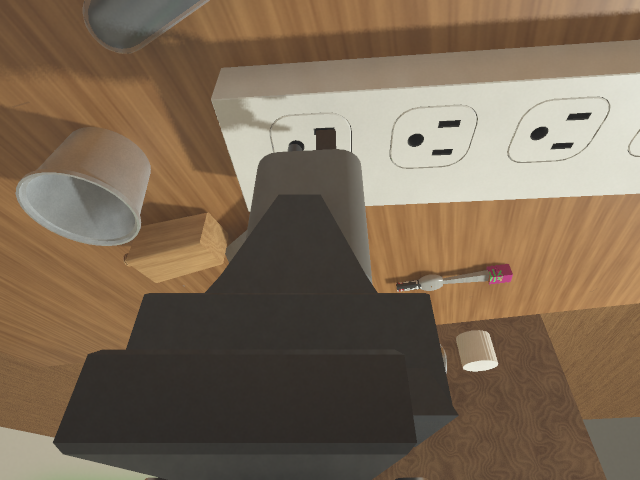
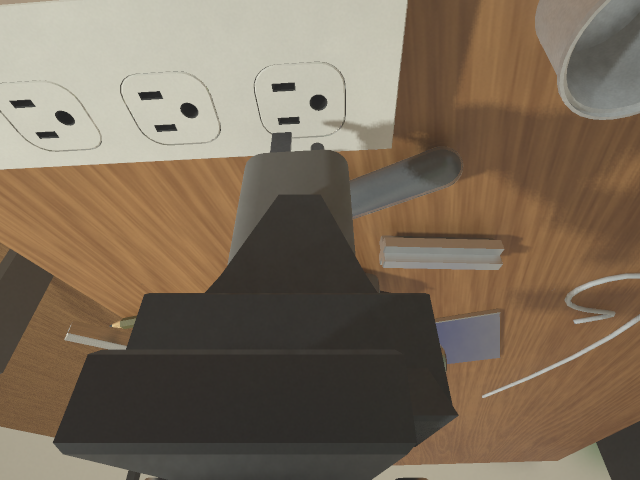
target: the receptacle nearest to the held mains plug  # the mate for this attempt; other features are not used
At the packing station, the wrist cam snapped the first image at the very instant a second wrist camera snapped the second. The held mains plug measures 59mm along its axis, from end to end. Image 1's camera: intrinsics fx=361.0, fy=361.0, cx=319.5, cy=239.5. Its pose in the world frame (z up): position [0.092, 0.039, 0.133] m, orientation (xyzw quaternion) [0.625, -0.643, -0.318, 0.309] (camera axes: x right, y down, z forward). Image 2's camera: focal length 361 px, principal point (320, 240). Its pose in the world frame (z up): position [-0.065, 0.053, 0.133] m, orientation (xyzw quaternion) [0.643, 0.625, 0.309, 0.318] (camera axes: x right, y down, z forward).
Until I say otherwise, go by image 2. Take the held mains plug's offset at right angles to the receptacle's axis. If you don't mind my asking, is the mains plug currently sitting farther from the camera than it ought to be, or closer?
farther
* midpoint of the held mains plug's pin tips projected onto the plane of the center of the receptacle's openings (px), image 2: (301, 126)
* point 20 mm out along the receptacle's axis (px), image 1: (311, 182)
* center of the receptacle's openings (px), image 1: (311, 146)
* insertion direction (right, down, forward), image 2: [0.00, -0.79, 0.61]
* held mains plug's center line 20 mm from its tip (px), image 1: (310, 189)
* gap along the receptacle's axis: 12 mm
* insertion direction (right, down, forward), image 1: [0.00, -0.79, 0.61]
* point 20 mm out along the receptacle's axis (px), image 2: (299, 140)
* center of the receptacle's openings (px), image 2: (301, 103)
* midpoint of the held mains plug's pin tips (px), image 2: (300, 148)
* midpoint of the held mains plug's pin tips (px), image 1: (311, 147)
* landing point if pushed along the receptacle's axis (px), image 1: (312, 125)

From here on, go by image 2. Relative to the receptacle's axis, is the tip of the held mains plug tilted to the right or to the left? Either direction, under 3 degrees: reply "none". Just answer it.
none
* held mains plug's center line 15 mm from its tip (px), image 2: (298, 178)
